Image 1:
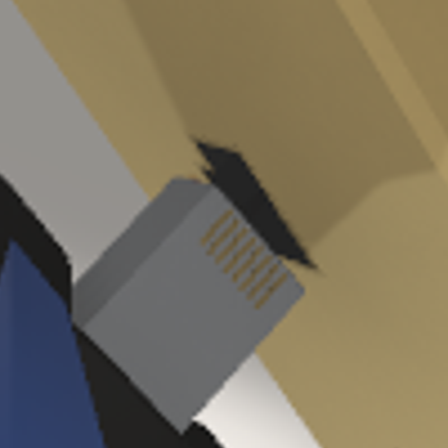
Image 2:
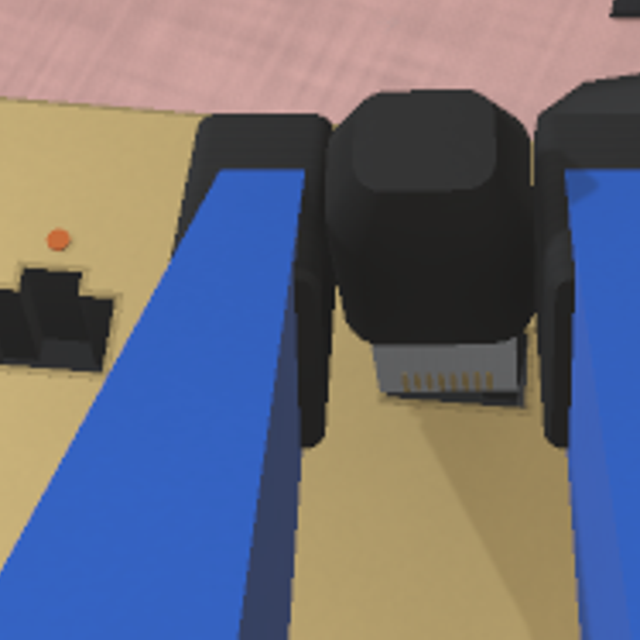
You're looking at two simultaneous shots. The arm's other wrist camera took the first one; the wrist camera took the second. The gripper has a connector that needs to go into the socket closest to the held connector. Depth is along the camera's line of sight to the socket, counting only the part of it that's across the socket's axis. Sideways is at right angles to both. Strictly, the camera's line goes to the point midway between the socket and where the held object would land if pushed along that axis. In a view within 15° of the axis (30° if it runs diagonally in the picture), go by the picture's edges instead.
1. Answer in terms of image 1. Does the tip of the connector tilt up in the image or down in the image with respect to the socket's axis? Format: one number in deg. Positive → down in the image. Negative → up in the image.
-4
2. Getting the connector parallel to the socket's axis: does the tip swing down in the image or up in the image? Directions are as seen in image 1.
Down
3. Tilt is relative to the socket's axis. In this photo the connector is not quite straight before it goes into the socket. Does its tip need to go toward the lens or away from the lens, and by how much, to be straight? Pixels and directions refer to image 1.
Away from the lens, 3°
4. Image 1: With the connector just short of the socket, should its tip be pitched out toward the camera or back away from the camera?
Back away from the camera
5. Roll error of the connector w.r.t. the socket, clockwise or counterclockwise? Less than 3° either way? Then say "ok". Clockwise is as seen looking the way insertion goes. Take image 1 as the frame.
Counterclockwise
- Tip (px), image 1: x=241, y=231
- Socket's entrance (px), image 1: x=254, y=203
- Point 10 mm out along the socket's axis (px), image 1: x=162, y=289
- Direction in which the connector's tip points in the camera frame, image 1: [0.68, -0.69, 0.26]
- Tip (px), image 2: x=448, y=355
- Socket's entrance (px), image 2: x=457, y=364
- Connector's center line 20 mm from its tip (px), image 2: x=436, y=246
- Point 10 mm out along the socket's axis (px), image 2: x=463, y=315
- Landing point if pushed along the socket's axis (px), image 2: x=447, y=365
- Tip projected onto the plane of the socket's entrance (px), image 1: x=261, y=212
